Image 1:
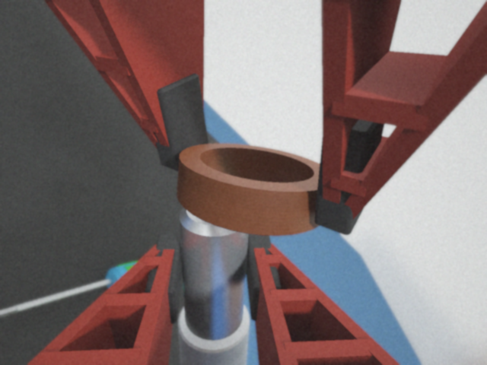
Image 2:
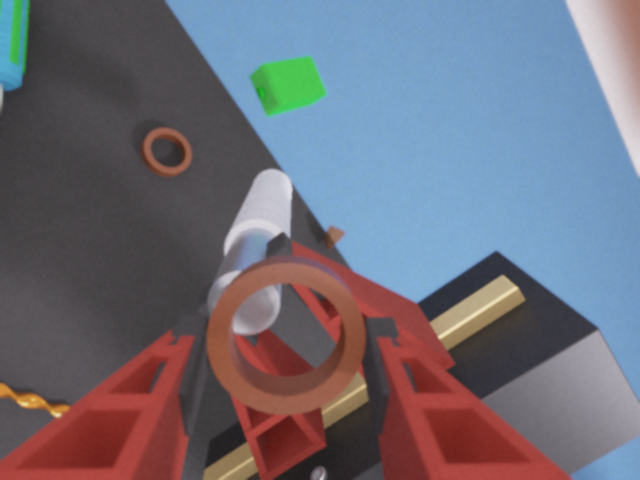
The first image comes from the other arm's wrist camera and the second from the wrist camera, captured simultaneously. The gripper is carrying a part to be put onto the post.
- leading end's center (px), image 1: (251, 198)
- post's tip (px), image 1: (214, 208)
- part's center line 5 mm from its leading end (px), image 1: (254, 177)
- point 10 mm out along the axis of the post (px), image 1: (215, 172)
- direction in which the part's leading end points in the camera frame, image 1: [-0.13, 0.95, 0.30]
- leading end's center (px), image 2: (287, 325)
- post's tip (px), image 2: (242, 307)
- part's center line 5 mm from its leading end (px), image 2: (287, 334)
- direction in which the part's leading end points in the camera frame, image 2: [-0.06, -0.12, 0.99]
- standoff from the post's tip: 7.2 mm
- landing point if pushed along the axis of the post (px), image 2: (287, 310)
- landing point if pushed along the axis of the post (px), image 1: (249, 225)

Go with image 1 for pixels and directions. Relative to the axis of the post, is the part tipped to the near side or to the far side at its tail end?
far side

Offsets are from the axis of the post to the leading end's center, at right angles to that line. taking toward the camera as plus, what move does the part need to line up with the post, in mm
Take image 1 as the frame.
-6.7 mm

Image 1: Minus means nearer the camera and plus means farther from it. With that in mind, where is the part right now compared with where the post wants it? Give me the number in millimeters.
-6.7 mm

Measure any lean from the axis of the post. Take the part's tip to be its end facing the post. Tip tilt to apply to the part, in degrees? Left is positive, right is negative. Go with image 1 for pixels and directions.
-5°

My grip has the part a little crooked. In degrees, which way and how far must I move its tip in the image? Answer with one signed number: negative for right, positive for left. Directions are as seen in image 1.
-5°

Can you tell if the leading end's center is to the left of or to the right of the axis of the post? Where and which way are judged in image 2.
right

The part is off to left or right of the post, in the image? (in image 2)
Right
